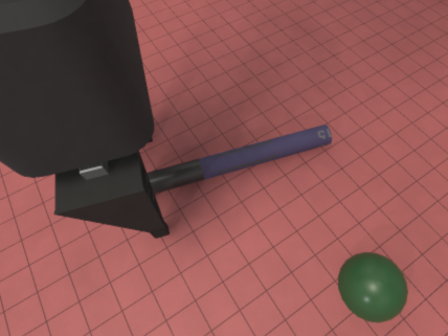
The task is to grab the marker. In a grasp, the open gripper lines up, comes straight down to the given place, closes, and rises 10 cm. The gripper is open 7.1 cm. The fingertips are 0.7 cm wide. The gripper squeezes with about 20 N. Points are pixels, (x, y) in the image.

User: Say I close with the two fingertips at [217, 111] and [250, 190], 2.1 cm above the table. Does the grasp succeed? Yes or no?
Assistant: No
